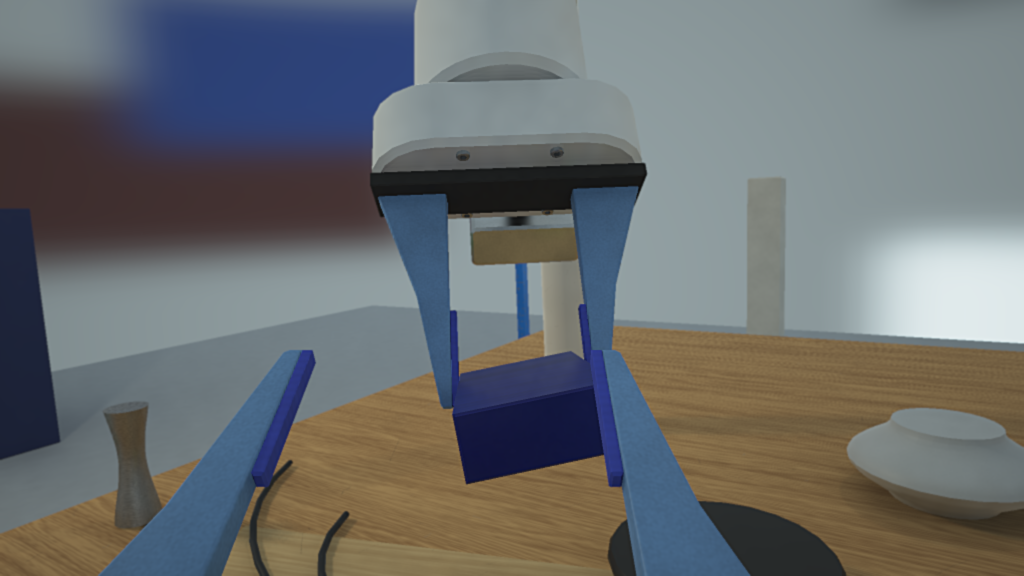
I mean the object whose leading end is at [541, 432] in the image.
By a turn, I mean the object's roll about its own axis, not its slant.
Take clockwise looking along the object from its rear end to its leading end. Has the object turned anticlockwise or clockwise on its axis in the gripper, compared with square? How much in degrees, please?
8° clockwise

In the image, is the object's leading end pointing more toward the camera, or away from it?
Toward
